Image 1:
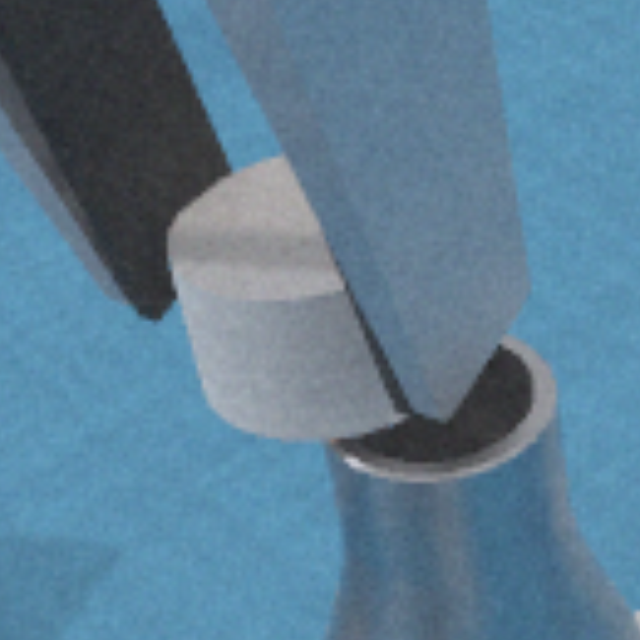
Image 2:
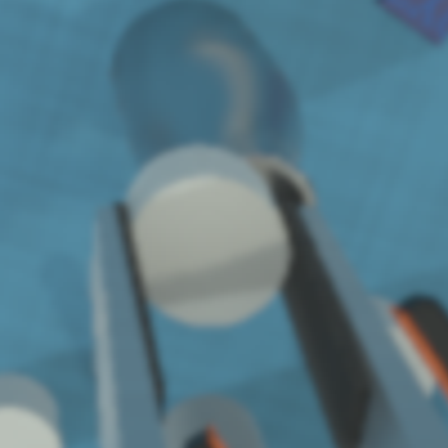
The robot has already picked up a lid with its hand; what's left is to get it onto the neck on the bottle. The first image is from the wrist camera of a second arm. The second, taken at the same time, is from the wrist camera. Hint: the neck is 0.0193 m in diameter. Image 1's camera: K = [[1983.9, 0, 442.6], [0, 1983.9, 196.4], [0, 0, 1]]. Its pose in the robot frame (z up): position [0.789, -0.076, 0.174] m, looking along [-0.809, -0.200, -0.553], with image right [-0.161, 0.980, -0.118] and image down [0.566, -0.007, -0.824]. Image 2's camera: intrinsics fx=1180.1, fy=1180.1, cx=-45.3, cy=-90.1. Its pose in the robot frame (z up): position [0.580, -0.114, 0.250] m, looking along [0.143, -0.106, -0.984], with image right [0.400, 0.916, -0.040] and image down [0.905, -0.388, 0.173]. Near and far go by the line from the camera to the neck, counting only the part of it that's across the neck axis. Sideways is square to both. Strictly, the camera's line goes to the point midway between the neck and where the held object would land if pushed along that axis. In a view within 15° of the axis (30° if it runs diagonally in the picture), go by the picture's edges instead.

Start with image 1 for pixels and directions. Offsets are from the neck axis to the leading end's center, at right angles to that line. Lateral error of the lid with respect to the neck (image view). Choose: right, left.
Left

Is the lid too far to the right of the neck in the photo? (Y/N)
N
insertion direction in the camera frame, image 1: [0.12, 0.82, 0.55]
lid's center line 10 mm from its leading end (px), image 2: (205, 242)
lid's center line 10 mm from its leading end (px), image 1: (318, 254)
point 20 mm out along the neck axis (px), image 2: (287, 274)
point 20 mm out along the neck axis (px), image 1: (404, 190)
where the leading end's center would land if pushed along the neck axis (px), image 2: (198, 213)
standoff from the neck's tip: 0.9 mm
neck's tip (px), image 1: (436, 396)

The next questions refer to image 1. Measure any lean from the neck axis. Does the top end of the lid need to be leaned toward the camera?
Yes

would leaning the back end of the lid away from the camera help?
no

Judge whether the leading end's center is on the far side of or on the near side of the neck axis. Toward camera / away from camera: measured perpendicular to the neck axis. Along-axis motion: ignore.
far side

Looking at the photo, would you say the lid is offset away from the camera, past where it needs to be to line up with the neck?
Yes
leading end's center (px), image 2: (199, 215)
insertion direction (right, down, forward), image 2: [0.04, -0.17, 0.98]
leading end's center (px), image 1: (340, 356)
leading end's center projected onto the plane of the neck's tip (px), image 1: (342, 365)
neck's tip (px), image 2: (257, 214)

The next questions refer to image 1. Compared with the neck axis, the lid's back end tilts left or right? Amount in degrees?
2° left

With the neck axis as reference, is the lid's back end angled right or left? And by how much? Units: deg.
2° left
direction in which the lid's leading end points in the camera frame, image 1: [0.16, 0.85, 0.50]

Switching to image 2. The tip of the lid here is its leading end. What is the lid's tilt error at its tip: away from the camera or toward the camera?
The tip is off by 3° away from the camera.
